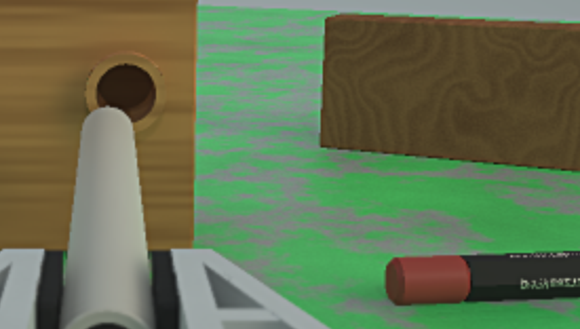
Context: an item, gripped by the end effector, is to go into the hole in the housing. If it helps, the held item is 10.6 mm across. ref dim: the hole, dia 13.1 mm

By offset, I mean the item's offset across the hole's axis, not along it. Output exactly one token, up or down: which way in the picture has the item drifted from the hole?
down
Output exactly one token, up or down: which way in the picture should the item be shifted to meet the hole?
up
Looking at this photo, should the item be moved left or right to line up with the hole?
It should be moved right.
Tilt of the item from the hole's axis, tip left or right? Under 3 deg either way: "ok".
ok
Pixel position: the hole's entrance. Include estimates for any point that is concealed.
[126, 93]
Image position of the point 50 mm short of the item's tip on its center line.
[107, 188]
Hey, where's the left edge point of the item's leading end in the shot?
[81, 132]
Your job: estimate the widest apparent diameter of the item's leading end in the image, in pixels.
52 px
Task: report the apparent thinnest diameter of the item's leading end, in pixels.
51 px
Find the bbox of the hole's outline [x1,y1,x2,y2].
[95, 64, 156, 123]
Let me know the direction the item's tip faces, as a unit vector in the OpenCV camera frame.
[0.00, -0.24, 0.97]
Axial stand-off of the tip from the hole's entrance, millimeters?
Unclear from nearly end-on: roughly 0 to 27 mm. A look from the side would settle it.
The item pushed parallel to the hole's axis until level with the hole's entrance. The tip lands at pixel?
[107, 120]
